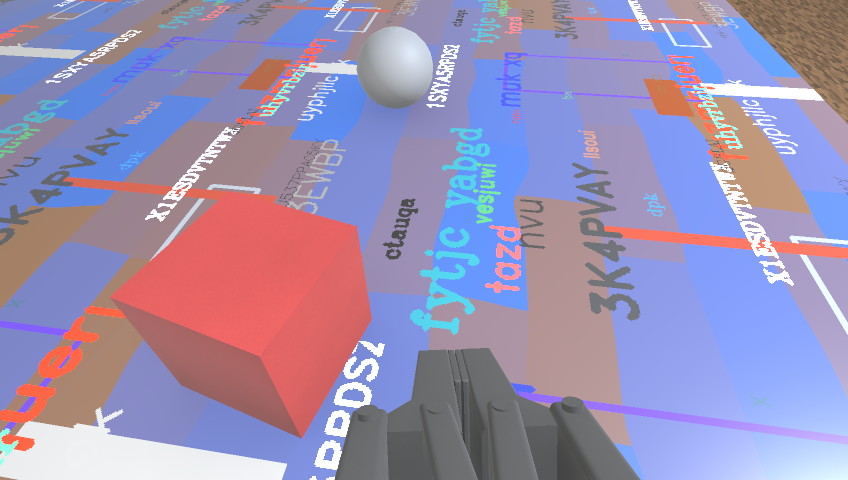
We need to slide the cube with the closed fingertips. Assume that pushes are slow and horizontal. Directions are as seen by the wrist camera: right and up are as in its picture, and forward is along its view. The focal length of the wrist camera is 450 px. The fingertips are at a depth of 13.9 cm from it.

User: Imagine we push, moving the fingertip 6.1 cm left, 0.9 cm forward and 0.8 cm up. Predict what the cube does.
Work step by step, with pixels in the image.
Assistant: The push goes from [455, 384] to [267, 352].
In the image, it goes mostly left.
The center of mass is at [264, 310]. Projected to the push's height, it's at [266, 316].
The push's line passes below the center of mass.
Pushing left, below the center of mass, turns it clockwise.
Answer: It slides, and turns clockwise by about 25° (seen from above).
